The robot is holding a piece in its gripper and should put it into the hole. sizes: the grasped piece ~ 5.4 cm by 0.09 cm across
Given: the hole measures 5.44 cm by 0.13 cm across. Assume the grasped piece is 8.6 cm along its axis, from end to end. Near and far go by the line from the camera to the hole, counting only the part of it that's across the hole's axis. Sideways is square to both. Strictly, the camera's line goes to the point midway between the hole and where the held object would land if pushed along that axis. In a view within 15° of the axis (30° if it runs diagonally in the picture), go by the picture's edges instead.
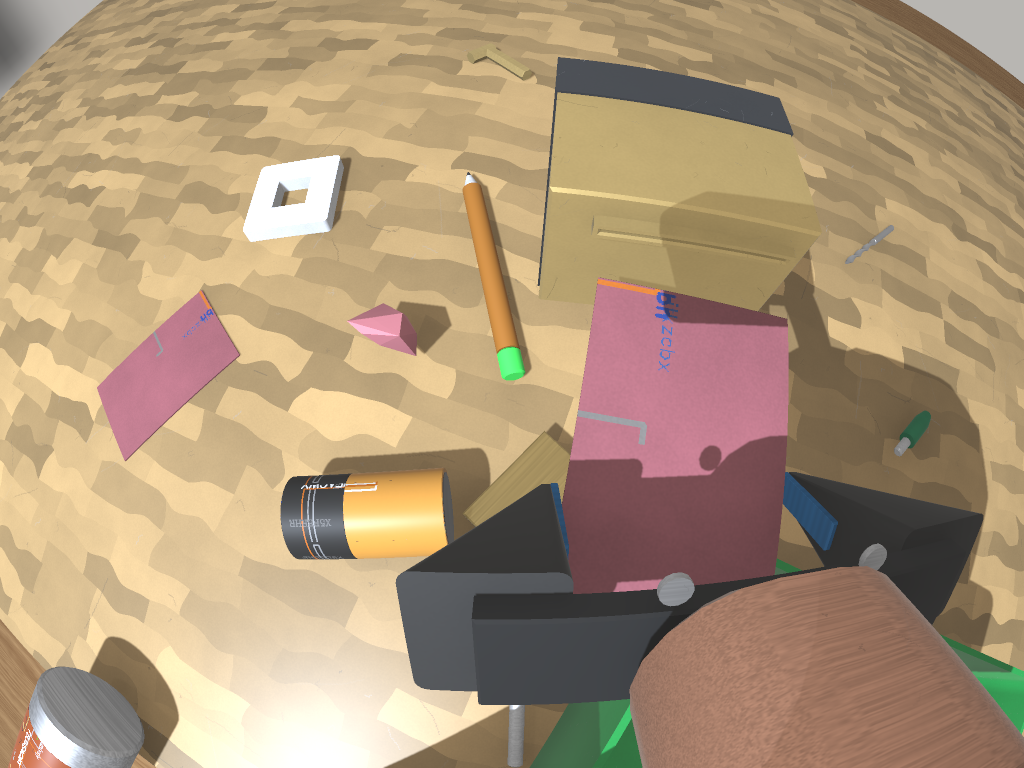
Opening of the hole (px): x=698, y=246
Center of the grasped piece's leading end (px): x=697, y=297
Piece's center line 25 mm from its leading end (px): x=692, y=387
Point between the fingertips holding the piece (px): x=676, y=491
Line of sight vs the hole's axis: 52.9°
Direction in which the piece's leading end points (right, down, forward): [0.19, -0.93, 0.30]
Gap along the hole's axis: 13.4 mm
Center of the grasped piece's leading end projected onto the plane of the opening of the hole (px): x=693, y=257
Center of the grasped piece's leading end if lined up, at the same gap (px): x=703, y=287

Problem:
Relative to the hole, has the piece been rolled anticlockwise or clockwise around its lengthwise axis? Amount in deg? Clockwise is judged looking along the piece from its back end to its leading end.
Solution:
Anticlockwise, 0.4°

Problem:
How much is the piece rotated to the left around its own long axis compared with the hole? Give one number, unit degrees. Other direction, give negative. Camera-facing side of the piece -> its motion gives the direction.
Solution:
0.4

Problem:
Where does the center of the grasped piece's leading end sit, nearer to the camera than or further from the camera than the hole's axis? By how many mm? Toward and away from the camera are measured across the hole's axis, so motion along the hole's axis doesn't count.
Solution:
Further, 4.8 mm

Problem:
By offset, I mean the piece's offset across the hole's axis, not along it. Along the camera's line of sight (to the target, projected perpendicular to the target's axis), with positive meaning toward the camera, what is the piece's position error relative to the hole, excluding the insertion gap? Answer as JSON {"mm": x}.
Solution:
{"mm": -4.8}

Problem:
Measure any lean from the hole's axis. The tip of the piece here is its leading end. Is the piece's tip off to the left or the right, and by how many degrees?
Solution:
The right, 6.0°

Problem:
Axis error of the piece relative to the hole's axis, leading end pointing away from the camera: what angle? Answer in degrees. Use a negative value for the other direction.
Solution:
-1.1
